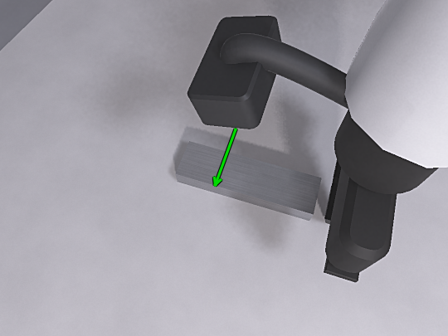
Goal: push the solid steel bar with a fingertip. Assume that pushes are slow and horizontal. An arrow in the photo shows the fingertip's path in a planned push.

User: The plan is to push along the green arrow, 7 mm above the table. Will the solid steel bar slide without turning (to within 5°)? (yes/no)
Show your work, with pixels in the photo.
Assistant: The push goes from [235, 129] to [215, 184].
In the photo, it goes mostly down.
The center of mass is at [247, 179].
The push's line passes left of the center of mass.
Pushing down, left of the center of mass, turns it counterclockwise.
Answer: no
